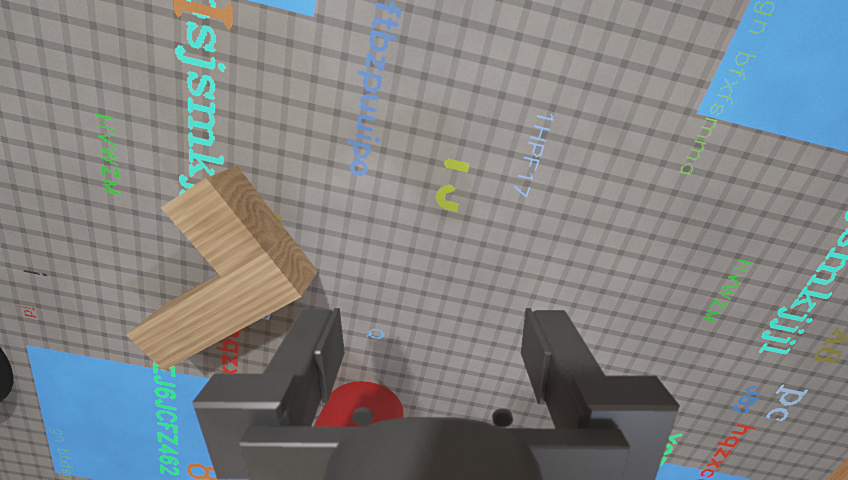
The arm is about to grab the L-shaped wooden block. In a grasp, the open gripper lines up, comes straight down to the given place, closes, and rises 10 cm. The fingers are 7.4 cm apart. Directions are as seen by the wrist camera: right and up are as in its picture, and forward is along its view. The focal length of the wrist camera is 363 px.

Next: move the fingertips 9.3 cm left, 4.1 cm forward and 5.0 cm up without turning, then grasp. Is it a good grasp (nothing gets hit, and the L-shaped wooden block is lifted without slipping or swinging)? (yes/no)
yes

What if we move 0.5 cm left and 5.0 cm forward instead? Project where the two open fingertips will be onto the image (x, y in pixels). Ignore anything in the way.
(354, 307) and (488, 307)

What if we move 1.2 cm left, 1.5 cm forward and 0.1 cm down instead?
(323, 323) and (486, 323)

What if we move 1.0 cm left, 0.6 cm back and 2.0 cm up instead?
(313, 283) and (501, 283)

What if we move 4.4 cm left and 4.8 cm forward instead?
(282, 308) and (418, 308)

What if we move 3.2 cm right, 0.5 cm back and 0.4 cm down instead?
(421, 344) and (607, 345)

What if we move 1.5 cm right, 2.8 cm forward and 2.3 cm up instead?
(385, 270) and (537, 269)

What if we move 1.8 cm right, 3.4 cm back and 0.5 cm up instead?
(374, 342) and (608, 343)
